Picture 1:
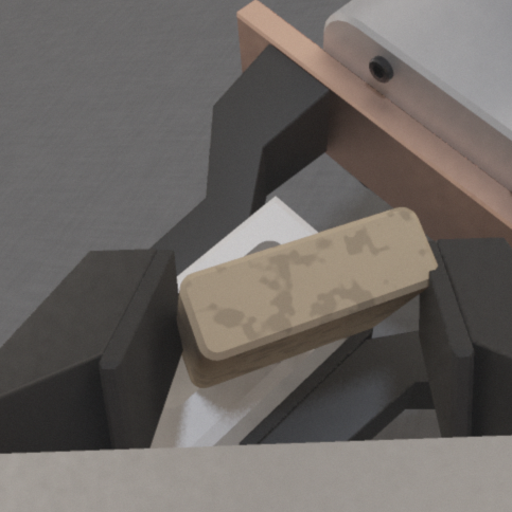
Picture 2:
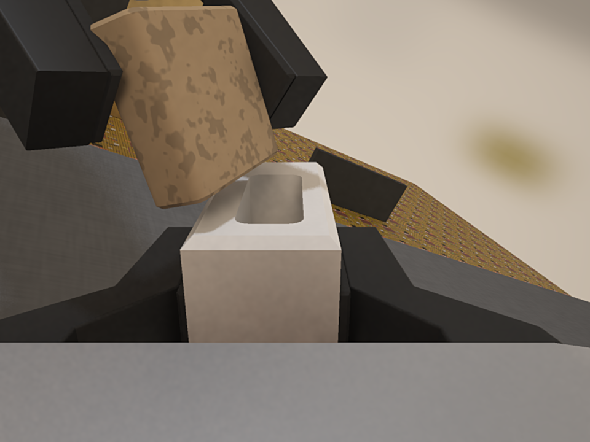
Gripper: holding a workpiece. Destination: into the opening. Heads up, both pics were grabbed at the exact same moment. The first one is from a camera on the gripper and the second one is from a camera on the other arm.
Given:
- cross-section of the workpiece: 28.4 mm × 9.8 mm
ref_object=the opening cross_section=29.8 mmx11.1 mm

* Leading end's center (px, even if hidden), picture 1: (280, 324)
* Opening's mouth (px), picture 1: (222, 319)
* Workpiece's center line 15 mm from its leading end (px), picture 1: (297, 302)
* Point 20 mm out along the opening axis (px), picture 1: (209, 253)
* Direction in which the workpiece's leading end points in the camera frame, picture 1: [-0.22, 0.28, 0.94]
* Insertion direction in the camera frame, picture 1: [-0.05, 0.49, 0.87]
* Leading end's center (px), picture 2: (225, 178)
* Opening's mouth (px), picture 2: (272, 195)
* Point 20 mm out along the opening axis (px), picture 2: (270, 83)
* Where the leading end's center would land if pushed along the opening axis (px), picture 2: (226, 202)
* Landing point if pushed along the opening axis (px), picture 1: (280, 336)

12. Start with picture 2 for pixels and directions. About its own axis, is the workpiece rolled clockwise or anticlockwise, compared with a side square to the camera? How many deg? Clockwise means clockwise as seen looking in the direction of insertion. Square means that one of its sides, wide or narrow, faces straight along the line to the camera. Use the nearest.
35 degrees clockwise

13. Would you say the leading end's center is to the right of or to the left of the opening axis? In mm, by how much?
8 mm left

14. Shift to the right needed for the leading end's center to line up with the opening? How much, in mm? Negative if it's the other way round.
8

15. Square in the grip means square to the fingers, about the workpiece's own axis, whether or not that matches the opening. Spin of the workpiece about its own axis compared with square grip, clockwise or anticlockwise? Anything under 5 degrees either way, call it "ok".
Anticlockwise

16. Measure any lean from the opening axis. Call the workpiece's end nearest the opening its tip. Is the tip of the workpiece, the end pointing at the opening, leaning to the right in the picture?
Yes

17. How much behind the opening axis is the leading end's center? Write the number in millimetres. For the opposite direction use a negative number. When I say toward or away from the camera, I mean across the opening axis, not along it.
-3

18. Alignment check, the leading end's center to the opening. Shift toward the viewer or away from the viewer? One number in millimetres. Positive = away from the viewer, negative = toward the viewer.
3

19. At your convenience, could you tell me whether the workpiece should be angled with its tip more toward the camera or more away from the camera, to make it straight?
Away

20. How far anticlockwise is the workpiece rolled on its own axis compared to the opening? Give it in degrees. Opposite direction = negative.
-23

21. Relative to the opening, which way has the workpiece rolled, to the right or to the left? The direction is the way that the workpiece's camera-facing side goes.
Left
